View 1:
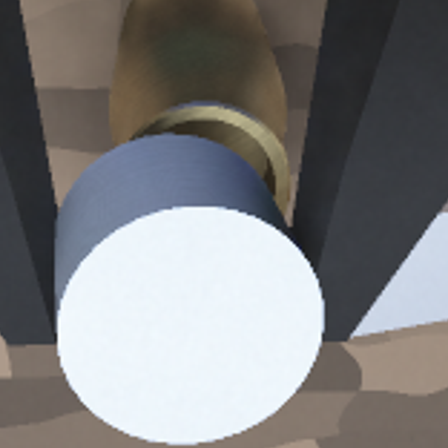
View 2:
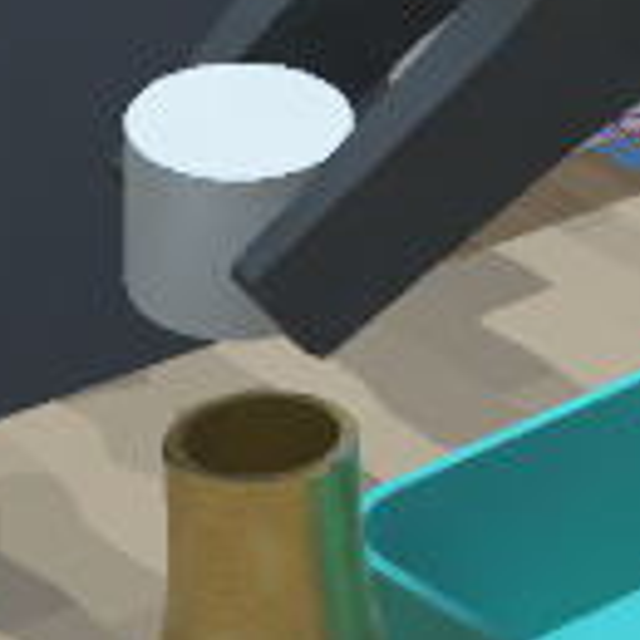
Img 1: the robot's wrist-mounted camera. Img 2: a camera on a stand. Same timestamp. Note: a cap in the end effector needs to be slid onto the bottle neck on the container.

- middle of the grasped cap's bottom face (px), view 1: (167, 243)
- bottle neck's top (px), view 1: (203, 189)
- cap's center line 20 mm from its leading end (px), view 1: (187, 318)
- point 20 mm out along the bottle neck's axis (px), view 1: (207, 247)
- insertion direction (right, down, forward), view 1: [0.01, -0.49, 0.87]
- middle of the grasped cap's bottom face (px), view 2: (238, 280)
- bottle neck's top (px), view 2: (261, 436)
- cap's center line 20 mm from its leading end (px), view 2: (239, 142)
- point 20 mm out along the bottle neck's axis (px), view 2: (253, 291)
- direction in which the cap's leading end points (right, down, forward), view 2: [-0.04, 0.93, 0.37]
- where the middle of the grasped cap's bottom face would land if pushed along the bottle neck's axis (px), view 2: (245, 419)
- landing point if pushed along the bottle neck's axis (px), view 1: (167, 187)
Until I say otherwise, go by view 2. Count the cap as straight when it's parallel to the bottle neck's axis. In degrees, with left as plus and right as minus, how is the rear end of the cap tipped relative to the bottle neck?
-2.8°
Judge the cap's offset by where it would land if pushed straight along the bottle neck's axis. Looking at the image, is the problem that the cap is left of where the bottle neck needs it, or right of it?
It's left of it.
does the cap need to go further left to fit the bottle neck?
no
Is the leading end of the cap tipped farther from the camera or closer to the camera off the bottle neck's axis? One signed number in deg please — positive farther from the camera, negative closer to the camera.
+5.8
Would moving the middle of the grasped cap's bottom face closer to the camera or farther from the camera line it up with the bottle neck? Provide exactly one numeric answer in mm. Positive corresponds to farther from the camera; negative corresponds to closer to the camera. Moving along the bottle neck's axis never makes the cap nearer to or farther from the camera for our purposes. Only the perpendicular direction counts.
-5
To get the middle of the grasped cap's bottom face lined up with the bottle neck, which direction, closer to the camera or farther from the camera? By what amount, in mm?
closer, 5 mm
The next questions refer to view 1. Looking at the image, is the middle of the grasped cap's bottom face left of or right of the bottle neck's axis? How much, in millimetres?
left, 5 mm
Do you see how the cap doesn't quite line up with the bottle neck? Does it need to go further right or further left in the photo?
It needs to go further right.
